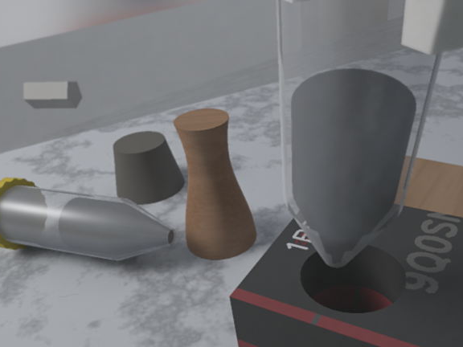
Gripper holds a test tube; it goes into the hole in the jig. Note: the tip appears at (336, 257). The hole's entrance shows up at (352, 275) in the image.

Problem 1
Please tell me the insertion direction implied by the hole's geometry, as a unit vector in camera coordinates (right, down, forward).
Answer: [0.07, 0.79, 0.60]
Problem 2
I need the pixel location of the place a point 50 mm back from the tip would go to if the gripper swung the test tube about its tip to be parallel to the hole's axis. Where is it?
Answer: (339, 78)
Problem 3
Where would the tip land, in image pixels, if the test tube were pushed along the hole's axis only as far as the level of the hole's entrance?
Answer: (335, 281)
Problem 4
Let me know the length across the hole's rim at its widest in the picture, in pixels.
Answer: 106 px
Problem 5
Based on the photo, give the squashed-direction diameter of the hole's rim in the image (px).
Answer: 70 px
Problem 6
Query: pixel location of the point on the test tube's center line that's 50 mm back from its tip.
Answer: (352, 102)
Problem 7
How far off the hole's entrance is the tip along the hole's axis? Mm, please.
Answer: 9.0 mm
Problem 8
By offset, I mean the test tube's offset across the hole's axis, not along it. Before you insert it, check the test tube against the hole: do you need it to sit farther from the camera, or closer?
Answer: Farther
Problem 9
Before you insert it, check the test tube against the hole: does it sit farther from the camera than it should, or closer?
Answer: Closer
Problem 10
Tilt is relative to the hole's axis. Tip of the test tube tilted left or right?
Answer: Left
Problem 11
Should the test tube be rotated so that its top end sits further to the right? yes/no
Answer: no
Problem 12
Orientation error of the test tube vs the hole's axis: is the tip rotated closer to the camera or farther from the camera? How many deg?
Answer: Farther, 13°
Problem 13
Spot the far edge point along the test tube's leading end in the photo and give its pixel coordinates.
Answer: (336, 247)
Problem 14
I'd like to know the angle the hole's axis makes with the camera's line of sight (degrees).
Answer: 48°
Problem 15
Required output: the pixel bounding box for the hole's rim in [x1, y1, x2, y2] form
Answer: [300, 243, 406, 313]
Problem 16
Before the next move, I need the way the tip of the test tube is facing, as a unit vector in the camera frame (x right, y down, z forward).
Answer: [0.04, 0.64, 0.77]
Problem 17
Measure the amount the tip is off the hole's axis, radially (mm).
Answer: 5.6 mm
